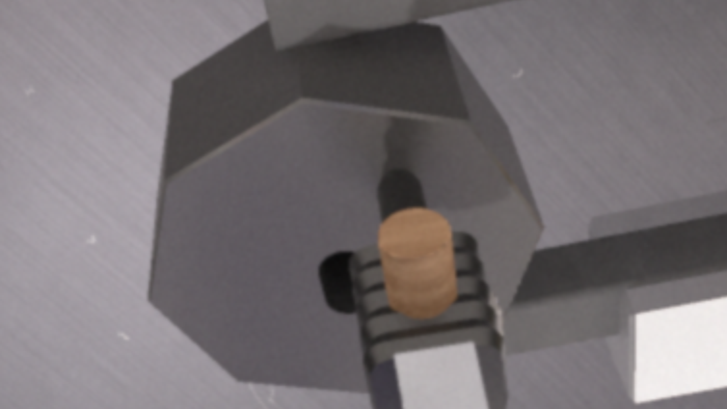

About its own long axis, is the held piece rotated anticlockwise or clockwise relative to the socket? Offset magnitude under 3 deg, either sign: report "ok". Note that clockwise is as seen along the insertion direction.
ok

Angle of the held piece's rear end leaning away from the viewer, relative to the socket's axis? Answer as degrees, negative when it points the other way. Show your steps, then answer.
Tip at x=399, y=194
30 mm back along its center line: x=433, y=364
If it were straight, that would be at x=432, y=358
The difference has a component of 5.7 px away from the viewer
At about 5.93 px/mm, that's 5.7 / 5.93 = 1.0 mm
Its rear end leans asin(1.0 / 30) = 2° that way, so its tip points toward the viewer
=> 2

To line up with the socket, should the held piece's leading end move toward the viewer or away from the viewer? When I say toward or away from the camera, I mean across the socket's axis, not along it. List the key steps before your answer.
Tip at x=399, y=194, socket at x=347, y=283
Gap along the axis ≈ 1.1 mm
Pushed straight in, it lands at x=398, y=189
Its miss has a component of 84.8 px toward the viewer
Scale that way ≈ 5.31 px/mm
Offset = 84.8 / 5.31 = 16.0 mm
=> away

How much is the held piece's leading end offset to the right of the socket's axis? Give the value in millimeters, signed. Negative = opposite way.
9.2

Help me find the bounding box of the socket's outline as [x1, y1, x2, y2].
[317, 250, 375, 314]

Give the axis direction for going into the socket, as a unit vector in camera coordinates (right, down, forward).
[-0.05, -0.63, 0.77]

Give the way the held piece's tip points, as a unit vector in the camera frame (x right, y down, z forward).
[-0.06, -0.66, 0.75]

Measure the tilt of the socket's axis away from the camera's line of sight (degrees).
44 deg
